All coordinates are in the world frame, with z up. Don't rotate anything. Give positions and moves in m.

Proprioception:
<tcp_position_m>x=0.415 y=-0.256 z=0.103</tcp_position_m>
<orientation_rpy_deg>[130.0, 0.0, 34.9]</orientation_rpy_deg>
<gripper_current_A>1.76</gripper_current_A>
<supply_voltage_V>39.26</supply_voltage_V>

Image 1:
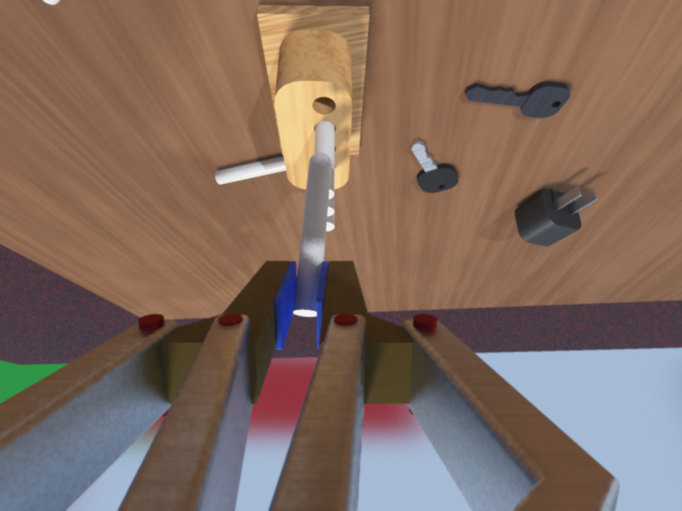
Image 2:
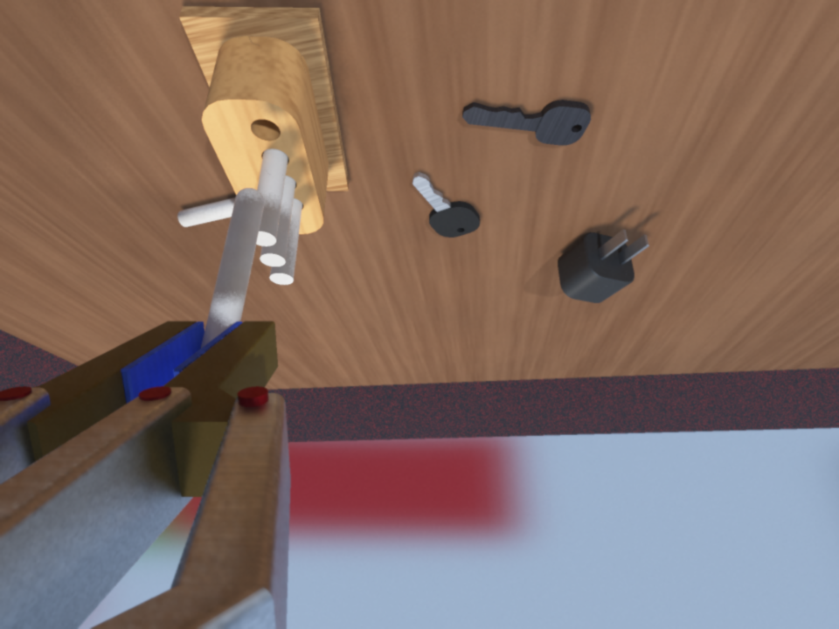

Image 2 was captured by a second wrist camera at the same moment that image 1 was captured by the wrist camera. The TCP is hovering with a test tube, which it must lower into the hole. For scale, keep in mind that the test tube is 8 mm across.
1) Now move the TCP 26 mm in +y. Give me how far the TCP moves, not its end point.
x=0.000 y=0.026 z=0.000
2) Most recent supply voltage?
39.26 V
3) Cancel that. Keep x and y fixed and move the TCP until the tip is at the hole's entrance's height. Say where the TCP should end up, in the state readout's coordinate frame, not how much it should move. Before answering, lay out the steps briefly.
Now at x=0.415 y=-0.256 z=0.103
Move by x=0.000 y=0.000 z=-0.024
x: 0.415 + 0.000 = 0.415
y: -0.256 + 0.000 = -0.256
z: 0.103 - 0.024 = 0.079
Answer: x=0.415 y=-0.256 z=0.079
